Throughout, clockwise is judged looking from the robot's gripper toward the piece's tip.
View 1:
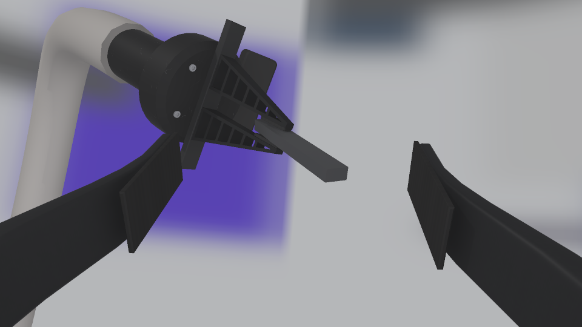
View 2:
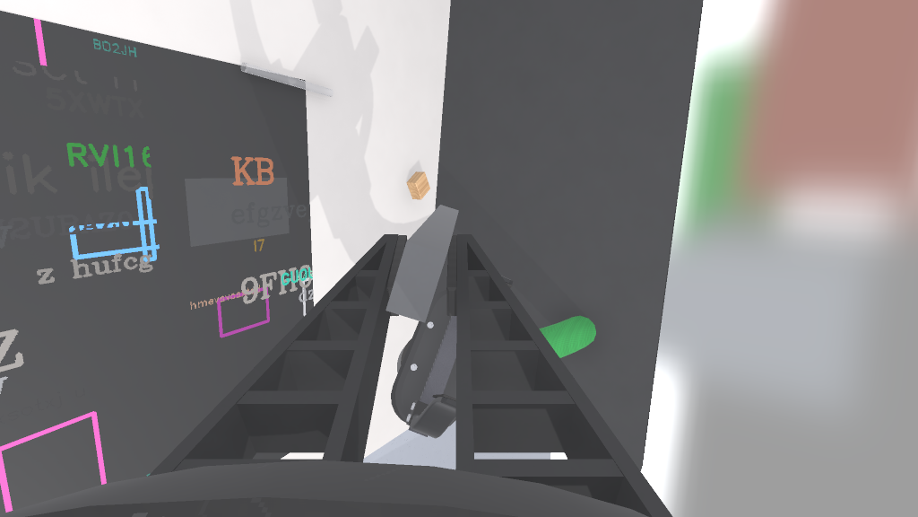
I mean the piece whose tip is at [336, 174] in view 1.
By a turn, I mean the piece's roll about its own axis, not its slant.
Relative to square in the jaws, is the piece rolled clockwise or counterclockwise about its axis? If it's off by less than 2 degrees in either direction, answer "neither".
clockwise
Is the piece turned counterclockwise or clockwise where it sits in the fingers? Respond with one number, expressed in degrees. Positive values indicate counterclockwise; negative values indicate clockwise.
-18
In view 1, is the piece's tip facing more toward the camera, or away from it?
toward
